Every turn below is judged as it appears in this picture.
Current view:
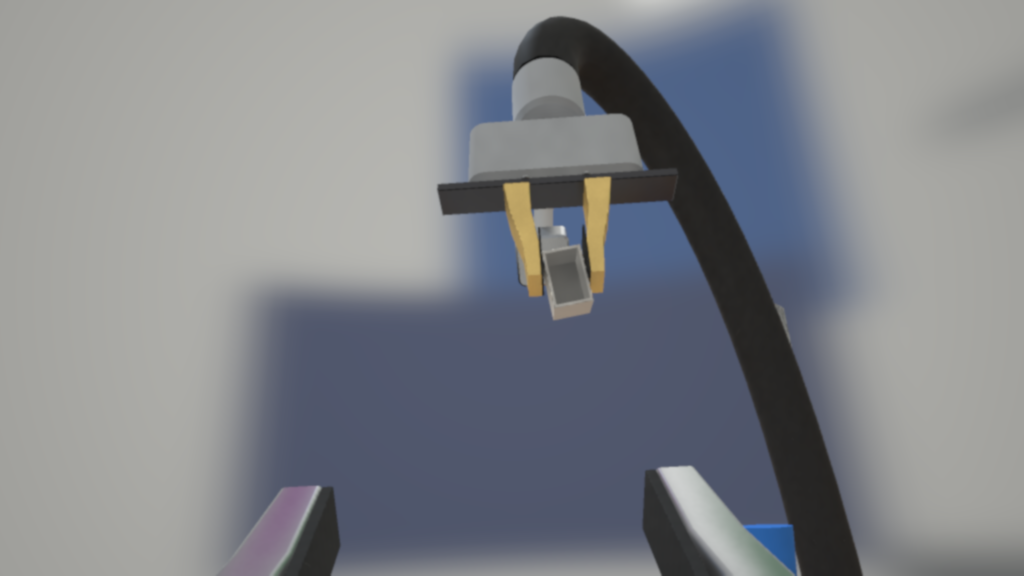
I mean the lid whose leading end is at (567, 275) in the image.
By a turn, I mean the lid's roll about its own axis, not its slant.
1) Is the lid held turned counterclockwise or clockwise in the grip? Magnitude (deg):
counterclockwise, 8.5°
